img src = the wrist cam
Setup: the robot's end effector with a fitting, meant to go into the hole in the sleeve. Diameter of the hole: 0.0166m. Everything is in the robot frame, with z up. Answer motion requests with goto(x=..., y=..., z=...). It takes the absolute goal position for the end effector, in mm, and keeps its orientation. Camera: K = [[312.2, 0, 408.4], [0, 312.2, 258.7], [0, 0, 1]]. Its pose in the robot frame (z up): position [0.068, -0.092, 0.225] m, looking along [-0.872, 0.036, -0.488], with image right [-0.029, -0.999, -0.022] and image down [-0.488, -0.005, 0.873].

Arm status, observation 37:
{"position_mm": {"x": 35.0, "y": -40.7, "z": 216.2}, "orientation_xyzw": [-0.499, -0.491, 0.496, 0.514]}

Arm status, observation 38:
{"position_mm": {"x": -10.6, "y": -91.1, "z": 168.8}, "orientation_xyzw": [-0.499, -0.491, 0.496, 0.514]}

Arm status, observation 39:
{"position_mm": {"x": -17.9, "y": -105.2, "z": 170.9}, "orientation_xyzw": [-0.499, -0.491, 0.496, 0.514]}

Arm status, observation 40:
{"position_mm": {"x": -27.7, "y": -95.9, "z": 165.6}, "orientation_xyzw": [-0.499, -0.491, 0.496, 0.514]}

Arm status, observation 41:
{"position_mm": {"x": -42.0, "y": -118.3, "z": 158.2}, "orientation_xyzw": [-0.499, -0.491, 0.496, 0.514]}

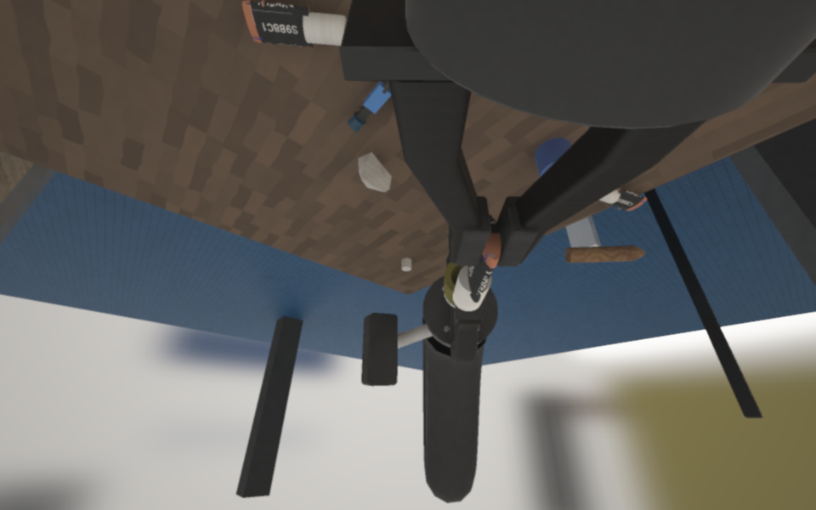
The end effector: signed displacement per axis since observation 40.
{"x": -14.3, "y": -22.4, "z": -7.4}
